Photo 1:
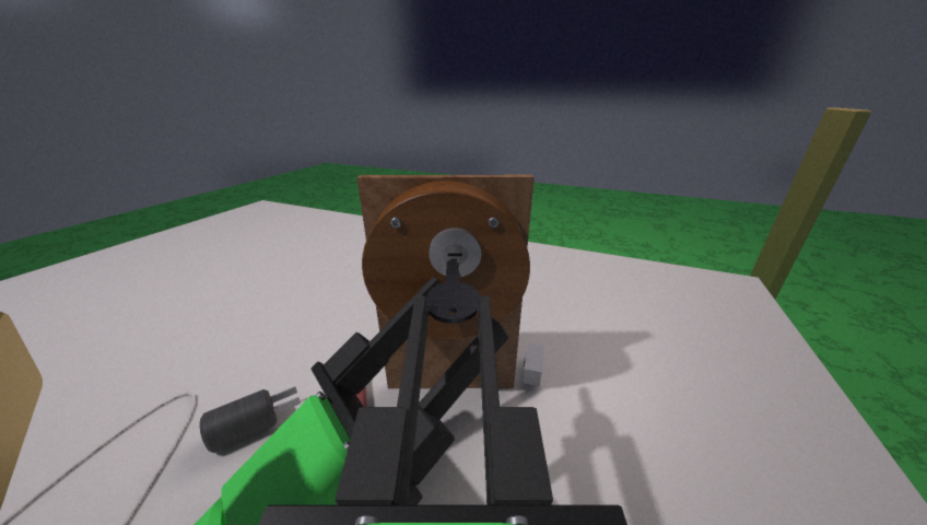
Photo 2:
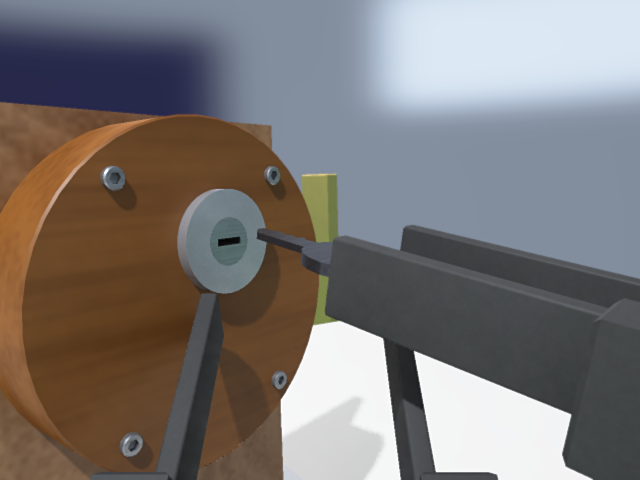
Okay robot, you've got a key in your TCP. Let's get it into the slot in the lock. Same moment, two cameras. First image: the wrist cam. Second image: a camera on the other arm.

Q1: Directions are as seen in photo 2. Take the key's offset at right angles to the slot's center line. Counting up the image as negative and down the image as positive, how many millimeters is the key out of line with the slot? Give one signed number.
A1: -3 mm
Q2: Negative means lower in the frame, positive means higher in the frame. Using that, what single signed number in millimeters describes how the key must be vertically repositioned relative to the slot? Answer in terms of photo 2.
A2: -3 mm
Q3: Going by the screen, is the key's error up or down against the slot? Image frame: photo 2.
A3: The error is up on the screen.
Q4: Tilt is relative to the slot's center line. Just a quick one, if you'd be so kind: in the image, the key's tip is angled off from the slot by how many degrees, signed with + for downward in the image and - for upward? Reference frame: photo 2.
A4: -10°
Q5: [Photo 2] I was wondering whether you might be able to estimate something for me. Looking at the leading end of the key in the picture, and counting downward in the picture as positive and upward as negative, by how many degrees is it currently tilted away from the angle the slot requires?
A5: -10°
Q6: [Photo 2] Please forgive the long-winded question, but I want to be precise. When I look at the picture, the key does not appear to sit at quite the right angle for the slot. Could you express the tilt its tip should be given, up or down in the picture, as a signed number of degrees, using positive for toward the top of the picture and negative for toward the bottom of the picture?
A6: -10°
